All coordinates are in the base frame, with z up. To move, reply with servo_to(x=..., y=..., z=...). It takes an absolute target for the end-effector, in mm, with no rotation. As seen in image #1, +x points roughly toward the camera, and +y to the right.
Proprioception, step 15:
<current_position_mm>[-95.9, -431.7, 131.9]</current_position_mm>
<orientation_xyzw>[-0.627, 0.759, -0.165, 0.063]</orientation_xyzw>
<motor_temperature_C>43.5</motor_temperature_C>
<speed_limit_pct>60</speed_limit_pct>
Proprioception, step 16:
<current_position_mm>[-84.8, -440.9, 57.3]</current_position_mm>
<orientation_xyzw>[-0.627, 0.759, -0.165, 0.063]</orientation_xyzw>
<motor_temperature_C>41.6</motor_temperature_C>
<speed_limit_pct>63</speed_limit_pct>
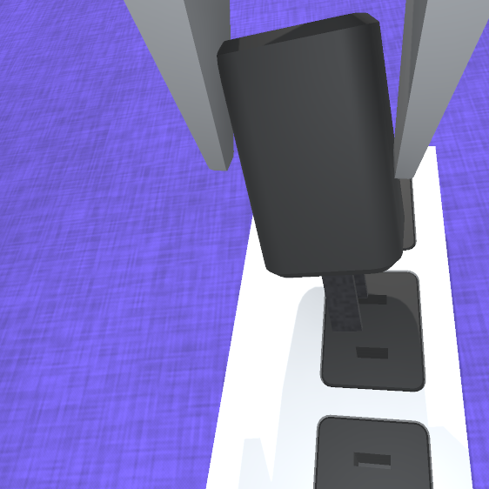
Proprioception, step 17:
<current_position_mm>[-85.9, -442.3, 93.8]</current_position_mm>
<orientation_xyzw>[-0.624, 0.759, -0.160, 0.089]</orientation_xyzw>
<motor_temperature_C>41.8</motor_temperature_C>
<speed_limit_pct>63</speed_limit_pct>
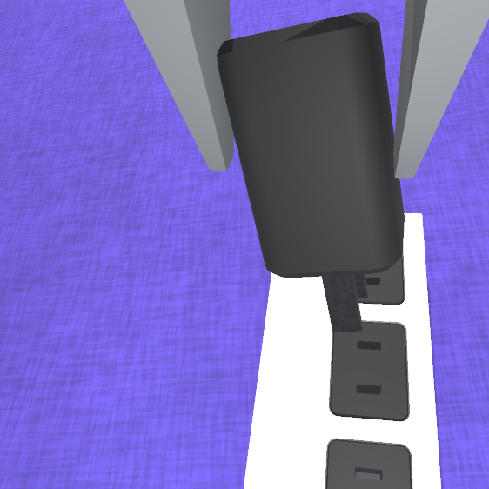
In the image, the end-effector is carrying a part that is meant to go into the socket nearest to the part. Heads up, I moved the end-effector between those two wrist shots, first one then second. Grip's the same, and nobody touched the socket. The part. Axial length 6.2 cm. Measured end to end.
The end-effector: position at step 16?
[-84.8, -440.9, 57.3]
